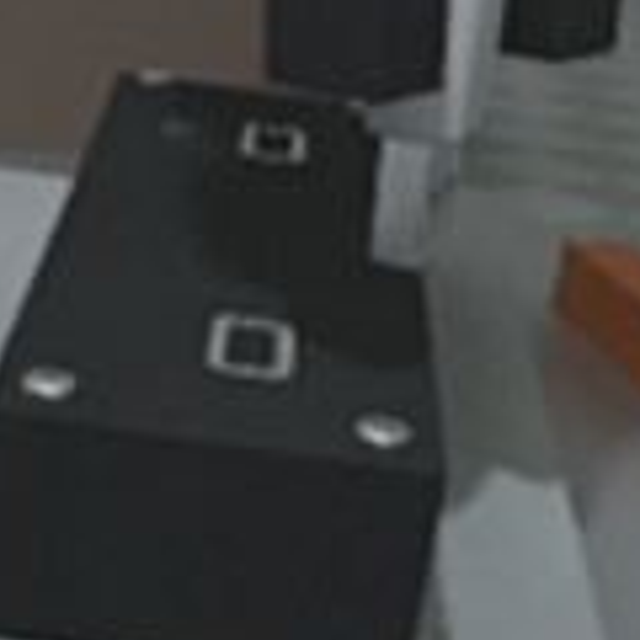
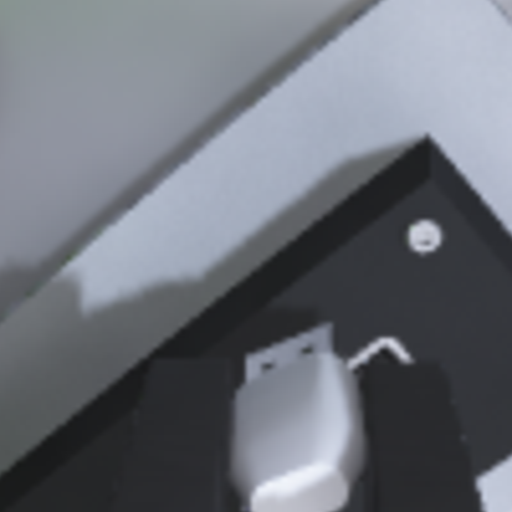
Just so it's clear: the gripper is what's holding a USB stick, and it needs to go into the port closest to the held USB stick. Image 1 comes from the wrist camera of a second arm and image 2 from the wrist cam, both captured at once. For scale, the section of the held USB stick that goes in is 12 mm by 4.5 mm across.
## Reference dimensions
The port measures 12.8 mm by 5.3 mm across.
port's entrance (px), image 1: [251, 346]
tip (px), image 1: [410, 245]
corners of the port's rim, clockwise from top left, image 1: [227, 321], [281, 329], [278, 373], [220, 364]
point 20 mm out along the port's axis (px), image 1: [284, 138]
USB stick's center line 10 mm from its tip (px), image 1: [423, 140]
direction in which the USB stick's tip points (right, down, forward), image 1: [-0.05, 0.88, 0.48]
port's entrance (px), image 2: [363, 382]
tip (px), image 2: [294, 354]
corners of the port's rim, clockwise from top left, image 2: [316, 394], [387, 343], [411, 370], [340, 420]
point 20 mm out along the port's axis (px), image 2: [357, 453]
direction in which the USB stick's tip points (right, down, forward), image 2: [-0.02, -0.46, 0.89]
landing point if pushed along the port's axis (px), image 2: [301, 317]
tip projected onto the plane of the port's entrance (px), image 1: [389, 365]
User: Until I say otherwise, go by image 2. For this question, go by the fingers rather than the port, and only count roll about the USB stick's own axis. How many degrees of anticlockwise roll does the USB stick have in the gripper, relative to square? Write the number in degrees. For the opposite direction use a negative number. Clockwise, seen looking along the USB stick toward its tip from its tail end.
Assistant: +25
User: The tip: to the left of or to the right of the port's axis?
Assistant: left
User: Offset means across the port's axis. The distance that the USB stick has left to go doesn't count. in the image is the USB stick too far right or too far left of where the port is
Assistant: too far left
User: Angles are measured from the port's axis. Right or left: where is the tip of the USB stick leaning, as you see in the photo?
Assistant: left
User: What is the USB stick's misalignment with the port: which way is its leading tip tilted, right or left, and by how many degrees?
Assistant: Left, 6 degrees
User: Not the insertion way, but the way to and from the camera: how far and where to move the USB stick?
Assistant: 8.6 mm farther from the camera
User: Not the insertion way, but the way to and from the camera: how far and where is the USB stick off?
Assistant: 8.6 mm too close to the camera
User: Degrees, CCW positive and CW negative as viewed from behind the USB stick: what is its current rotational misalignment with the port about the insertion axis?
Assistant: -17°
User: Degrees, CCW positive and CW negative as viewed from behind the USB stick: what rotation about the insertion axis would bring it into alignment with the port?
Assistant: 17°
